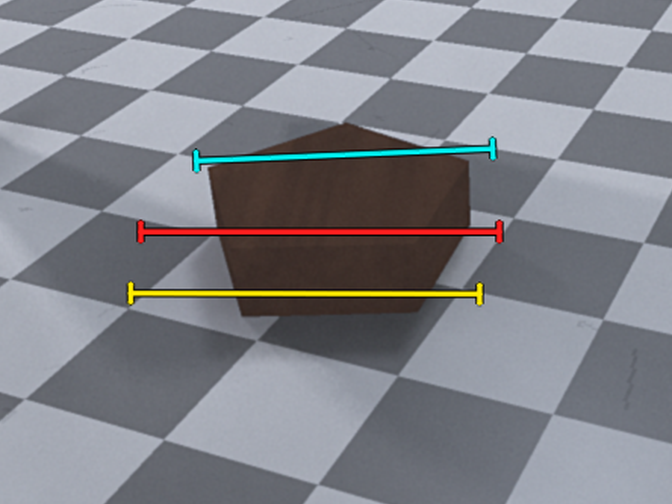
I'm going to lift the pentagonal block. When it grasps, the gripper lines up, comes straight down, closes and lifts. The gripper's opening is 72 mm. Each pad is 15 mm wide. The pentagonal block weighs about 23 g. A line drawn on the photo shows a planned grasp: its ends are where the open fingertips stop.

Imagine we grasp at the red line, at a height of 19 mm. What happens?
The fingers miss it, and close on air.
